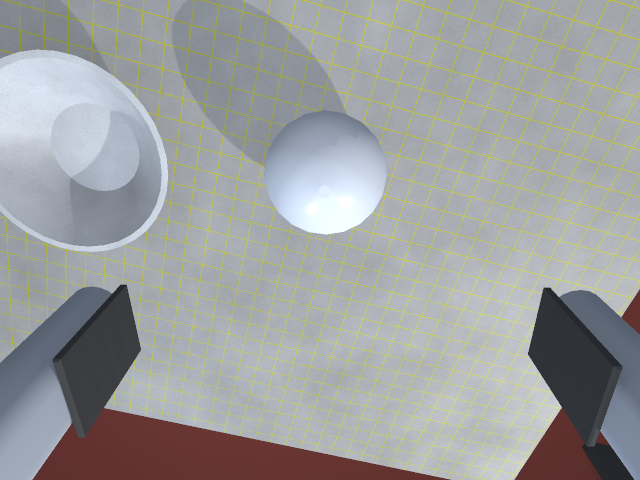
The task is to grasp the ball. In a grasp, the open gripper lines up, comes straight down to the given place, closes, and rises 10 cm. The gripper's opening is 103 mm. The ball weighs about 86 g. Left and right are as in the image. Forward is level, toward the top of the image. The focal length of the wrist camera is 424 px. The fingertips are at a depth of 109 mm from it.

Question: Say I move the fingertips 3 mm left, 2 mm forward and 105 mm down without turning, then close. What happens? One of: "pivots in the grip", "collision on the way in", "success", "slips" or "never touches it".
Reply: slips

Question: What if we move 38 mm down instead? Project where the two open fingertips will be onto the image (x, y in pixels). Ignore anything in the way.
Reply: [181, 254] and [485, 256]

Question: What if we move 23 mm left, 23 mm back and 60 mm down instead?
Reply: [150, 281] and [401, 282]
